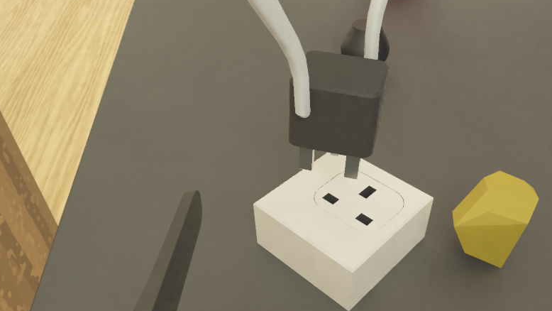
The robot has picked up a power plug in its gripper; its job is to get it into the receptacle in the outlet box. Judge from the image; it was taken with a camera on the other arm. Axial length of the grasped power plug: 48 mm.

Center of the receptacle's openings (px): (358, 199)
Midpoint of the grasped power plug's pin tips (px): (332, 160)
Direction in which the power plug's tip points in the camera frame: [-0.04, 0.75, 0.67]
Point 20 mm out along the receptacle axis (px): (361, 169)
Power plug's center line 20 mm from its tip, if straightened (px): (334, 126)
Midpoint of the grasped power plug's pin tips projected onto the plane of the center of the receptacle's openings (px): (331, 194)
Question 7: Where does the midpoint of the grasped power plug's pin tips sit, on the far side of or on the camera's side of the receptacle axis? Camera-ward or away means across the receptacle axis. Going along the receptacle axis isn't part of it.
Far side
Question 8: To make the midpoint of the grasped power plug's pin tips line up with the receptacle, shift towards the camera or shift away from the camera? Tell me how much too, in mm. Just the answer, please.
1.9 mm towards
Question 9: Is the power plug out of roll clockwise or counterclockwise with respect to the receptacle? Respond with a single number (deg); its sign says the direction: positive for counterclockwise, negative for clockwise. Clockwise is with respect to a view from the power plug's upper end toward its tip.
+28
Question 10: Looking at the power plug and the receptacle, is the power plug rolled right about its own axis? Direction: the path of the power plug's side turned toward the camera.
Yes
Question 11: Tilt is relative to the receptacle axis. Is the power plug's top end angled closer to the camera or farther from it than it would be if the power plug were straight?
It's angled farther from the camera.
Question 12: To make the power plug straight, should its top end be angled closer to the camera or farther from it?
It should be angled closer to the camera.
